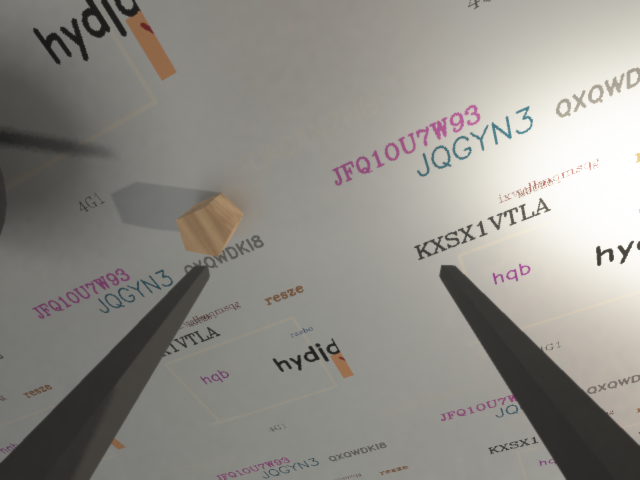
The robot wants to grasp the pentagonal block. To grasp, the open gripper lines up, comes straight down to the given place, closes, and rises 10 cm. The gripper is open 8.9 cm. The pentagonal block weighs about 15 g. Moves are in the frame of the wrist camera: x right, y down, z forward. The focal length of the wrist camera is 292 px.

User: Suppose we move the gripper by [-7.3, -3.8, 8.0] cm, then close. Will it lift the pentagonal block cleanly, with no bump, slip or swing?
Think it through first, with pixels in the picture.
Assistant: Open fingertips: [144, 200] and [279, 200]
Their height above the table: 1.4 cm
Way in: clear.
The fingers overlap it by 1.8 cm from their tips.
They meet a corner or a slope.
That's too steep for friction to hold.
Answer: No.

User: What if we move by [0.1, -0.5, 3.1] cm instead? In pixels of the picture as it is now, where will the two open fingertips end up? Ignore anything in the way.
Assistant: [234, 253] and [415, 253]

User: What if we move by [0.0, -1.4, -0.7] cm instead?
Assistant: [201, 233] and [448, 233]
